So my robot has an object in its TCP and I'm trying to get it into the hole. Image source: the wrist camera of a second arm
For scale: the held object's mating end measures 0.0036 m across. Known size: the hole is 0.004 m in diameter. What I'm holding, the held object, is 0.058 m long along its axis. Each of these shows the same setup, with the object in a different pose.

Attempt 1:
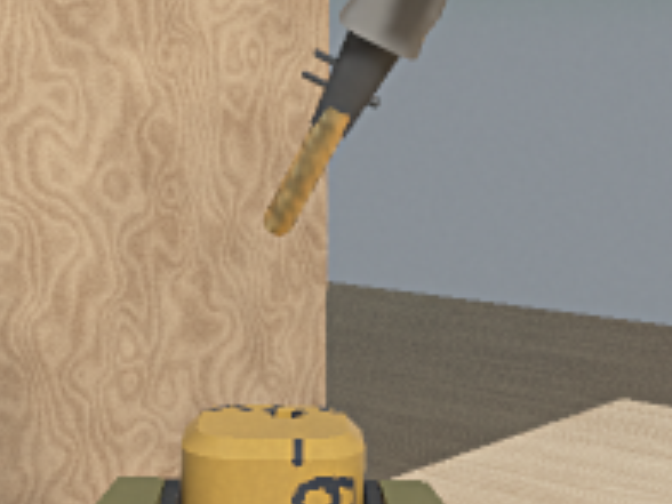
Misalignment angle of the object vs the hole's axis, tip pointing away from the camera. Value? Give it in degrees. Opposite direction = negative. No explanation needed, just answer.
19

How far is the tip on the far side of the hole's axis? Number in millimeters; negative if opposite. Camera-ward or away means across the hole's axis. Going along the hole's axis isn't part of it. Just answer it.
-3.1

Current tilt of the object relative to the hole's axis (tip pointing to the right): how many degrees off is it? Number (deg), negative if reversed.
-25
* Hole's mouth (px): (286,413)

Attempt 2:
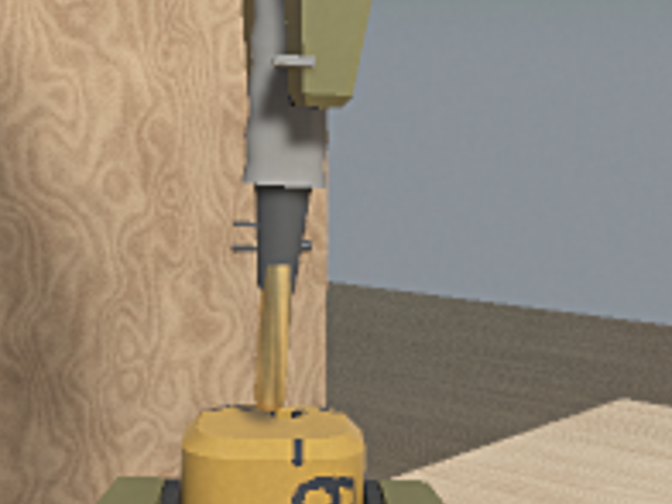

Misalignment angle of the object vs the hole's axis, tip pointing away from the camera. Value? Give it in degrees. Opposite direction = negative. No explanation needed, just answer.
-1

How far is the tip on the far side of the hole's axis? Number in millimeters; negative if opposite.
-6.4

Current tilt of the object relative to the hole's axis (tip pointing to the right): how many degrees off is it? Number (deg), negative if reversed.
-3
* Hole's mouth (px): (286,413)

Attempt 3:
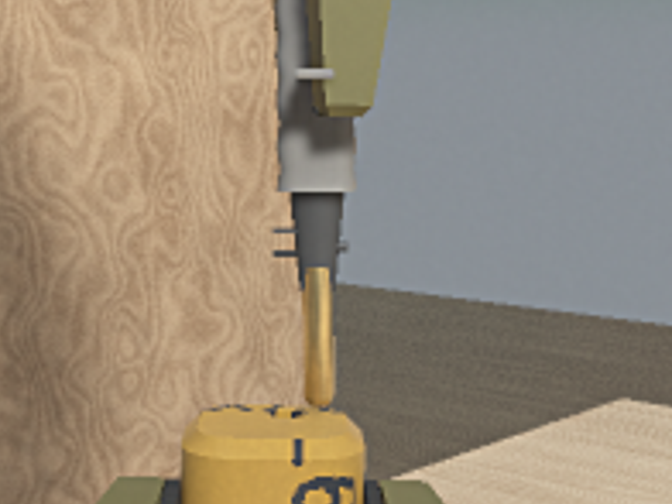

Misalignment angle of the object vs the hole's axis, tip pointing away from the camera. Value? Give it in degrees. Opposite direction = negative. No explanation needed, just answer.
-1

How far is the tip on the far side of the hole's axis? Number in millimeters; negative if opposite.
1.5

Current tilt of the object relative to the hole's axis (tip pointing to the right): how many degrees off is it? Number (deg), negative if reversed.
1
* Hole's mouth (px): (286,413)

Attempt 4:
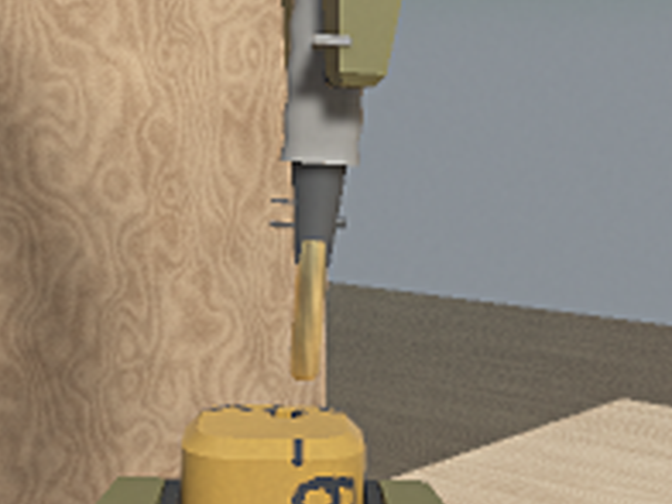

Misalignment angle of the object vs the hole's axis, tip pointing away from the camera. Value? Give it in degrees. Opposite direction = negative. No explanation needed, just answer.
-3

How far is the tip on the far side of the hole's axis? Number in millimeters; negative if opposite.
0.4

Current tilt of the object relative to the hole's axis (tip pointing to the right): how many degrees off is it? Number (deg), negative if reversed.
-3
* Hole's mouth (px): (286,413)

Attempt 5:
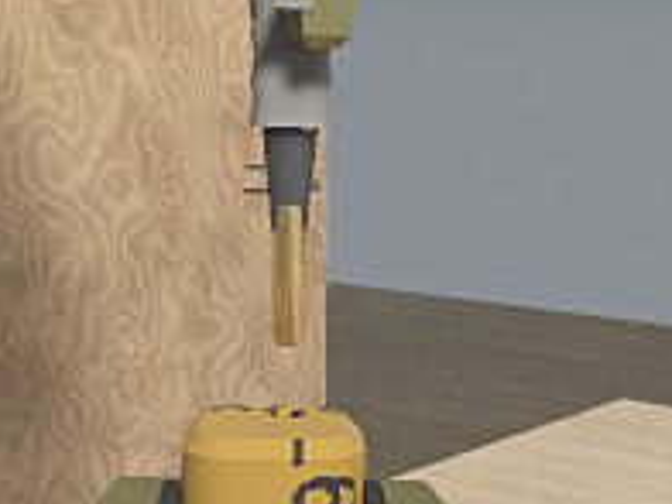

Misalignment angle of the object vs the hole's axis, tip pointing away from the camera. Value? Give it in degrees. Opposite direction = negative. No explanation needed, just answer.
0

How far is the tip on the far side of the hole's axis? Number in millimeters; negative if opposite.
0.0

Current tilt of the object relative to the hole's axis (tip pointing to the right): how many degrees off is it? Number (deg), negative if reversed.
0
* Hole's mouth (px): (286,413)

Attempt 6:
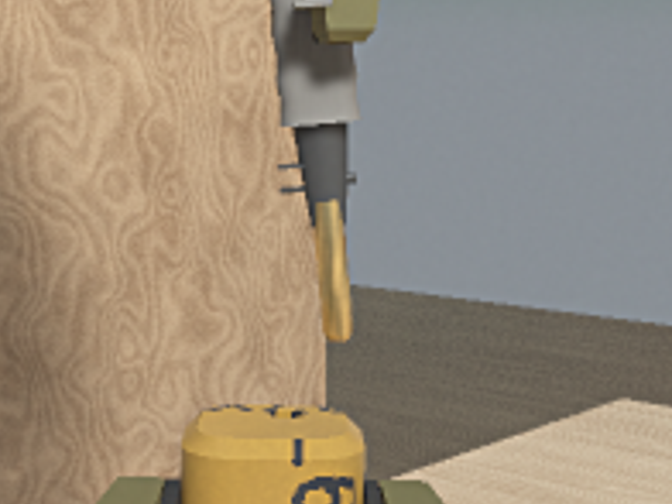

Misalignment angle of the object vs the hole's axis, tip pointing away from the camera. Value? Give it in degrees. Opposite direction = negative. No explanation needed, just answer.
2

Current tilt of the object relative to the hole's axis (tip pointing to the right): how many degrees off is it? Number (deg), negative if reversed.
6
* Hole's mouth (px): (286,413)

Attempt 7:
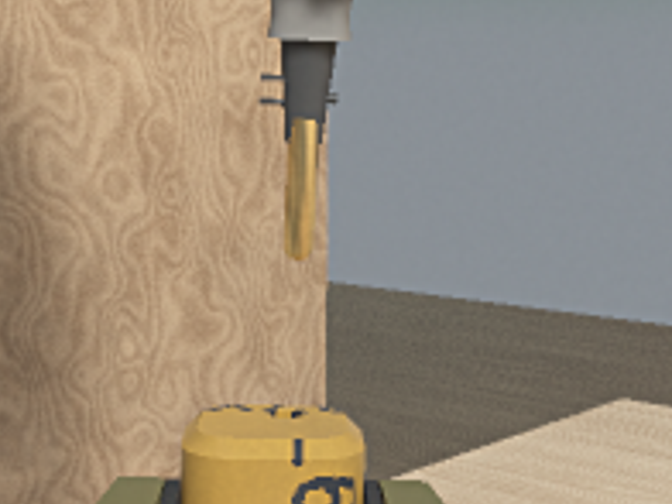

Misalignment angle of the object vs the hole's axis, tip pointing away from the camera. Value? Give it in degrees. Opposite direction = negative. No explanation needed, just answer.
8

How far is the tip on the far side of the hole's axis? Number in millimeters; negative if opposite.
0.2

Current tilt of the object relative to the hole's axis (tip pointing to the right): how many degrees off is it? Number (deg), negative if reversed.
-2
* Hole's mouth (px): (286,413)

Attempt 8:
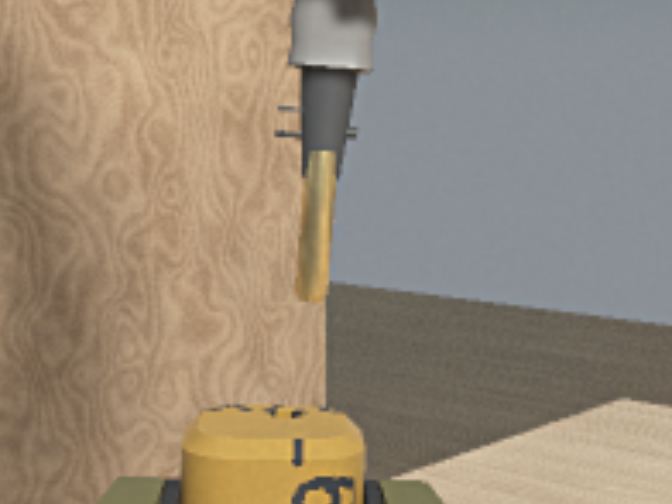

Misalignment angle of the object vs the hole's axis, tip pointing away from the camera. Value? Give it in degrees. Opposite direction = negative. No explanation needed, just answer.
-3

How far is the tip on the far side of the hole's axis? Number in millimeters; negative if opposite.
-9.4

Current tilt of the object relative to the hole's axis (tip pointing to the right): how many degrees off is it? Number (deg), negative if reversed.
-4
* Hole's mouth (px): (286,413)
